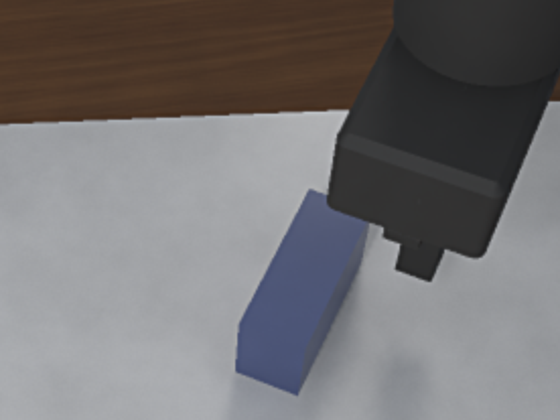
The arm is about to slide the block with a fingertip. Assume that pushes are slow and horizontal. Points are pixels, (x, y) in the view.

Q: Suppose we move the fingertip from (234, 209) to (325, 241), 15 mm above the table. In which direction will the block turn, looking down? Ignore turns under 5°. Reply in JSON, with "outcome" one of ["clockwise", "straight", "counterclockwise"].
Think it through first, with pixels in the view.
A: In the view, it goes mostly right.
The center of mass is at (303, 291). Projected to the push's height, it's at (302, 295).
The push's line passes above the center of mass.
Pushing right, above the center of mass, turns it clockwise.
Answer: {"outcome": "clockwise"}
